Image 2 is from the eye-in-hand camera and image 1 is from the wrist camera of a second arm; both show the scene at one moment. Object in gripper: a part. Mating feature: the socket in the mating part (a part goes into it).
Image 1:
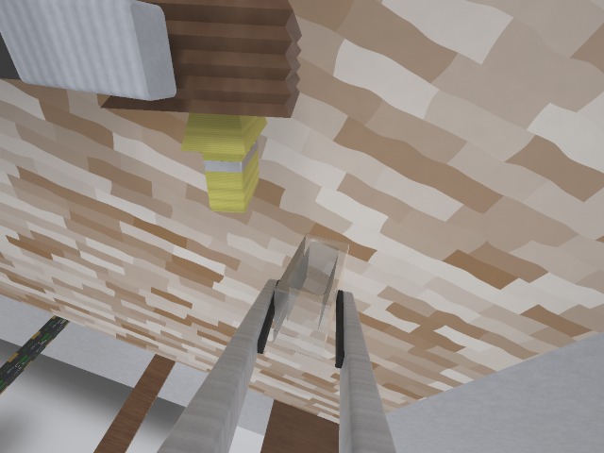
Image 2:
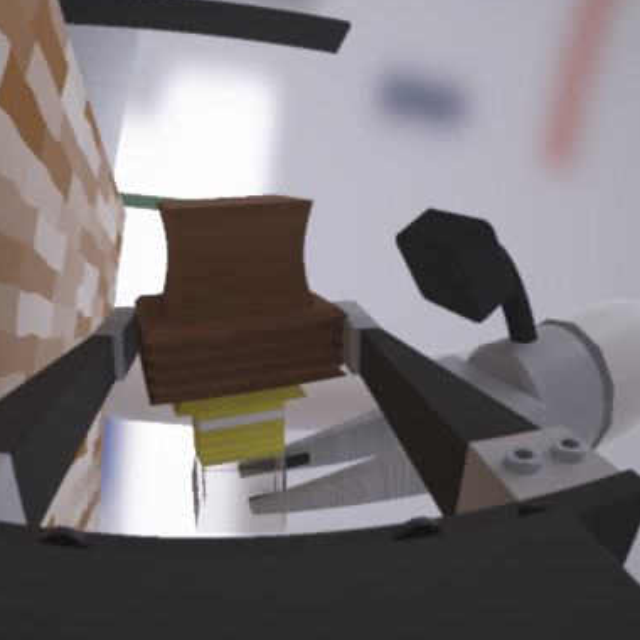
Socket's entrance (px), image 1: (316, 263)
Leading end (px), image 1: (237, 194)
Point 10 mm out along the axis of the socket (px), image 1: (319, 243)
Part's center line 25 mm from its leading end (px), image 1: (231, 123)
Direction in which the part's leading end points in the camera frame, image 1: [-0.05, 0.85, 0.52]
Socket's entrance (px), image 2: (239, 460)
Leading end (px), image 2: (239, 452)
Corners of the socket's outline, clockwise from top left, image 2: (203, 452), (275, 452), (276, 468), (201, 468)
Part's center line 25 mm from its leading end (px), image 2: (236, 387)
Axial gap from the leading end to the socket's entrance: 23.7 mm
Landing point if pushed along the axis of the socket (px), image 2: (240, 506)
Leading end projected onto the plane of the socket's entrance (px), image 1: (240, 245)
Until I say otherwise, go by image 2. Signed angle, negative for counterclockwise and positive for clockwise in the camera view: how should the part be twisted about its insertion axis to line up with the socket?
16°
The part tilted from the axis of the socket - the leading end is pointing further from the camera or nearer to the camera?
Further
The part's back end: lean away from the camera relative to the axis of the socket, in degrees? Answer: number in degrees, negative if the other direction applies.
-2
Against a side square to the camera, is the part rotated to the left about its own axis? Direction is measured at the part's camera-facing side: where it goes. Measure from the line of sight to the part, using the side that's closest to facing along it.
No
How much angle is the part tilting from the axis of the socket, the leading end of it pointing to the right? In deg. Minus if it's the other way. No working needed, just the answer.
+1
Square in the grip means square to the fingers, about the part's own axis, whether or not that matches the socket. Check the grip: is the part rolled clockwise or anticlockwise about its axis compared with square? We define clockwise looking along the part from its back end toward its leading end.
Anticlockwise
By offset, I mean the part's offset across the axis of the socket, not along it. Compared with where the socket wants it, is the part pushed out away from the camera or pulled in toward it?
Pulled in
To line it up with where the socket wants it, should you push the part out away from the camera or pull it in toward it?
Push out
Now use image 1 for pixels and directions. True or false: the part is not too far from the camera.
False
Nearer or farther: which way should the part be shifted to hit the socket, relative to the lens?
Nearer
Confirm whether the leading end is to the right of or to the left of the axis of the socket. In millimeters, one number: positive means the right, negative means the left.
-31.1
